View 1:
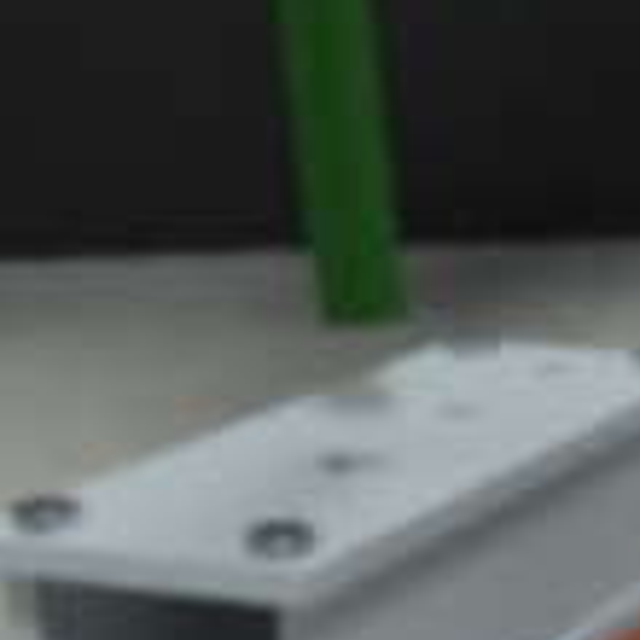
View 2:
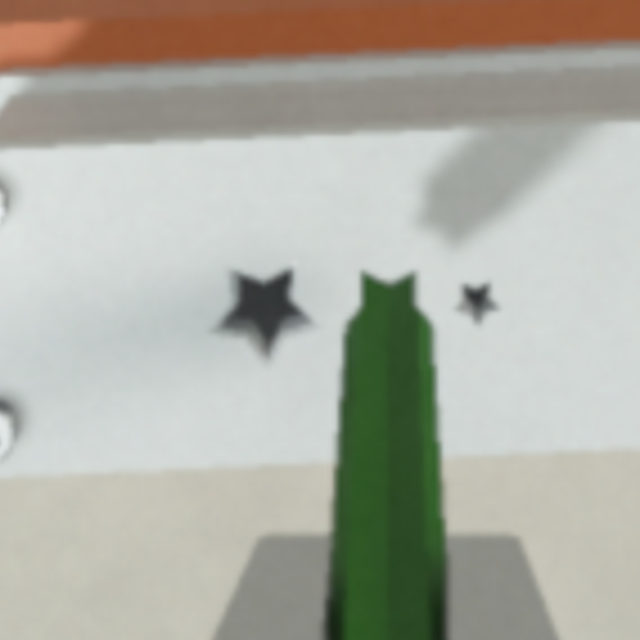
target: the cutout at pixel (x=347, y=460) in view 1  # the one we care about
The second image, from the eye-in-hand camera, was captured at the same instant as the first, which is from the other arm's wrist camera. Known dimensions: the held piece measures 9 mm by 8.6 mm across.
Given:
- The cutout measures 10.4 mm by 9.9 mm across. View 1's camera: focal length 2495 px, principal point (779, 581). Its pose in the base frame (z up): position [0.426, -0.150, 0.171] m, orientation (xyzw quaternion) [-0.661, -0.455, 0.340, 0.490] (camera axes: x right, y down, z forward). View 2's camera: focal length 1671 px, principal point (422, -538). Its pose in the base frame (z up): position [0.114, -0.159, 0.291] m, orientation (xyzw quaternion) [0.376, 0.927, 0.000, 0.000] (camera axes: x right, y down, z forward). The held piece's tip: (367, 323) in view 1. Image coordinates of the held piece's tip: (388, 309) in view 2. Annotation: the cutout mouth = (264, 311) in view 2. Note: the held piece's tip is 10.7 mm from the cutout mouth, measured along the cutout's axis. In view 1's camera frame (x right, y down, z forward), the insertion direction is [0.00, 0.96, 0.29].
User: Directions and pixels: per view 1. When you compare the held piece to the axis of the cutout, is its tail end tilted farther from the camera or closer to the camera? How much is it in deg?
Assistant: 4° farther
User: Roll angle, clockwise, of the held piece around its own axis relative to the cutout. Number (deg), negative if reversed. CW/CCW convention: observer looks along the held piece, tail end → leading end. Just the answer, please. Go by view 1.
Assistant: 3
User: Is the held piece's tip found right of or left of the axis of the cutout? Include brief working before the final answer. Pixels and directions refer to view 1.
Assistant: Leading end at (367, 323), cutout at (347, 460)
Gap along the axis ≈ 10.7 mm
Pushed straight in, it lands at (373, 425)
Its miss has a component of 27.0 px right
Scale that way ≈ 10.05 px/mm
Offset = 27.0 / 10.05 = 2.7 mm
Final answer: Right
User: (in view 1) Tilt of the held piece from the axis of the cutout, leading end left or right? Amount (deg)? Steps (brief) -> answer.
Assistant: Leading end at (367, 323)
30 mm back along its center line: (330, 24)
If it were straight, that would be at (351, 23)
The difference has a component of 21.2 px left
At about 10.22 px/mm, that's 21.2 / 10.22 = 2.1 mm
Its tail end leans asin(2.1 / 30) = 4° that way, so its leading end points right
Final answer: 4° right
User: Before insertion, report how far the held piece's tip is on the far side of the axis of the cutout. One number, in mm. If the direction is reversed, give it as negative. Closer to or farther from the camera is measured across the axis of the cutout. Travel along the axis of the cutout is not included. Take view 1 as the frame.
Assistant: 14.5
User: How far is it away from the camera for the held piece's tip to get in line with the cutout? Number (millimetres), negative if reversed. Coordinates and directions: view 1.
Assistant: -14.5
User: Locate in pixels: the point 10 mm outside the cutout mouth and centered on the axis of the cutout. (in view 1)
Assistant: (342, 359)
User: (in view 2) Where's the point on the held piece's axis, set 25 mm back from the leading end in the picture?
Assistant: (388, 428)
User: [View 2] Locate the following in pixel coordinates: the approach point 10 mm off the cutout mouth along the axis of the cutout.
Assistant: (255, 361)
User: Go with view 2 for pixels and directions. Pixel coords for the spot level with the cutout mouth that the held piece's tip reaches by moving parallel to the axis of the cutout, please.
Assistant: (390, 258)
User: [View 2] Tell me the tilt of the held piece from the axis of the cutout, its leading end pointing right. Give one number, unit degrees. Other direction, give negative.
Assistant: 0
